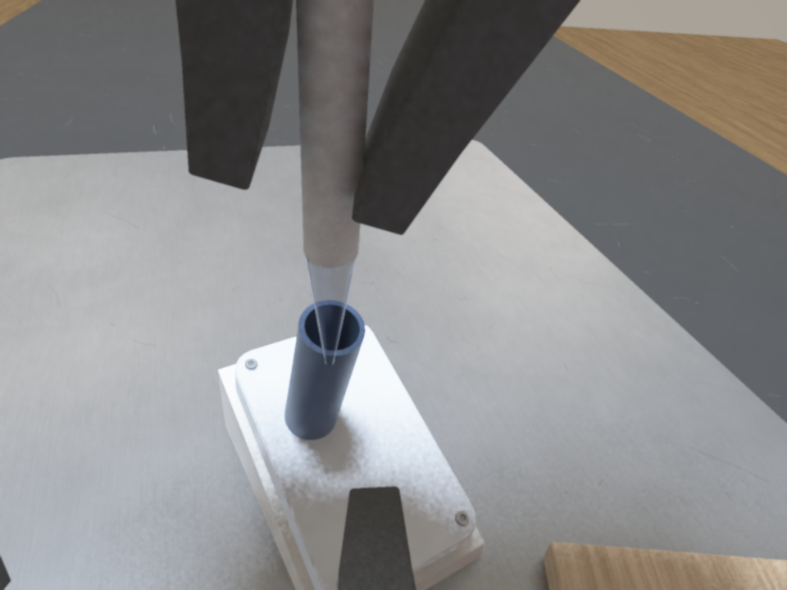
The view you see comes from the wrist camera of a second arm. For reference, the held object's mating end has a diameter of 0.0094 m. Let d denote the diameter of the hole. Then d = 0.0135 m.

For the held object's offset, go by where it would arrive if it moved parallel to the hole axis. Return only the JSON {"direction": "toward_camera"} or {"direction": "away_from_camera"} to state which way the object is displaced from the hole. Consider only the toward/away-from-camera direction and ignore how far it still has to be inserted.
{"direction": "toward_camera"}
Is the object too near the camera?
Yes
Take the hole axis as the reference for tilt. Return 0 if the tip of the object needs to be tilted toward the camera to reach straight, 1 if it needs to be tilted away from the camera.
1
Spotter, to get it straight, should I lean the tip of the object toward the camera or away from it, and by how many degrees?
Away from the camera, 6°
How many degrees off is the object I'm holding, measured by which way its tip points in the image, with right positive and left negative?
8°
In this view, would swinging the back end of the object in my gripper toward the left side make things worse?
Yes
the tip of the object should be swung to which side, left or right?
left
